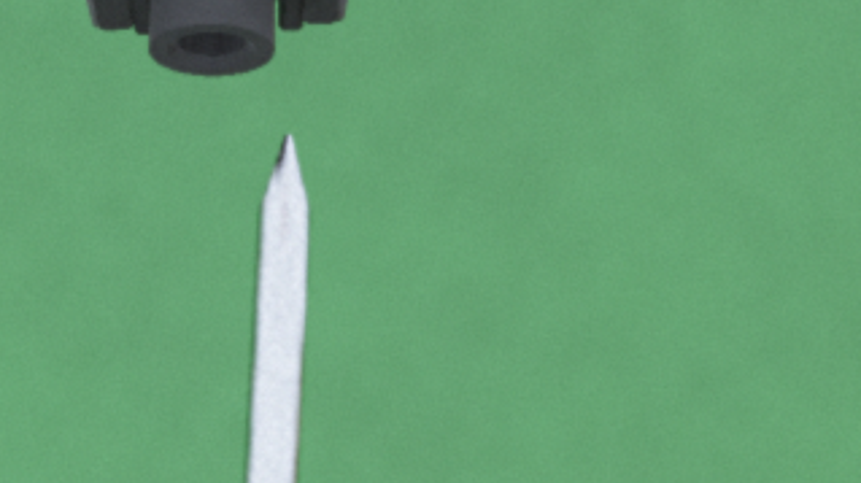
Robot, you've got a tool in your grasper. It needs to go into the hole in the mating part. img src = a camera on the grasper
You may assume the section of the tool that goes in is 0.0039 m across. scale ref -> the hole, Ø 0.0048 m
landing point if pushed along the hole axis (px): (287, 73)
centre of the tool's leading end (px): (288, 136)
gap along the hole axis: 5.0 mm
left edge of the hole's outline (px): (177, 51)

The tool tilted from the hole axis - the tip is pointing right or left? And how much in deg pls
3° right

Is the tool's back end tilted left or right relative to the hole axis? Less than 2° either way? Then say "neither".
left
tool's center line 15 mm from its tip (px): (278, 336)

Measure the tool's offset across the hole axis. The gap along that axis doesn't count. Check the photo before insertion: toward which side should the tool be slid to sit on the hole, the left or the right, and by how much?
The left, 5.5 mm

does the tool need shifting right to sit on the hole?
no
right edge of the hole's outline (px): (245, 51)

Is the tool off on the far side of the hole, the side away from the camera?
Yes

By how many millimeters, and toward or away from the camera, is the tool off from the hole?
3.8 mm away from the camera.
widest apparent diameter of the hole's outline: 68 px
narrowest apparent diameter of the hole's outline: 28 px
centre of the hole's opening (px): (211, 51)
